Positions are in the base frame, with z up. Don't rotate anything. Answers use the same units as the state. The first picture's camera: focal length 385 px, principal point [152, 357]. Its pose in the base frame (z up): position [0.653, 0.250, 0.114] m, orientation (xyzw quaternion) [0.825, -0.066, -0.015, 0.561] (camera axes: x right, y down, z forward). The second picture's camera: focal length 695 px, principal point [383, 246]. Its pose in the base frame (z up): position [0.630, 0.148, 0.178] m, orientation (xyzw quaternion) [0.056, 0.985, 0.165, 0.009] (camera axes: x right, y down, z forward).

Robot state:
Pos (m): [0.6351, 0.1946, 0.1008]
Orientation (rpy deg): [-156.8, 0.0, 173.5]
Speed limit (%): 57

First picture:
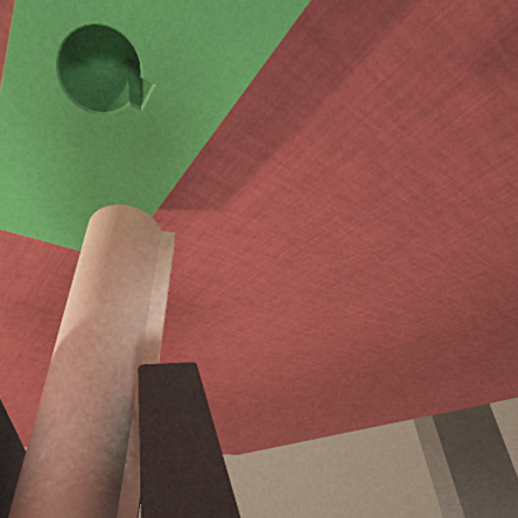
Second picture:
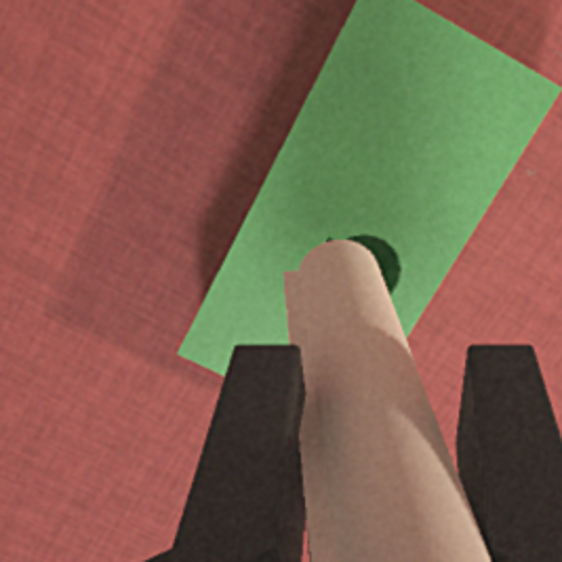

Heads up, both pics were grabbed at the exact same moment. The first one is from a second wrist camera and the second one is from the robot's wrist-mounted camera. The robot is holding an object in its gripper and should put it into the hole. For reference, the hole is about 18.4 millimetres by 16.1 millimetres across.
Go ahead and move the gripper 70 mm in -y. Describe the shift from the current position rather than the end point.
[0.0000, -0.0700, 0.0000]
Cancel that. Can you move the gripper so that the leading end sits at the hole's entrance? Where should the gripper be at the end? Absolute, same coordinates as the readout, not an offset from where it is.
[0.6328, 0.2053, 0.0700]
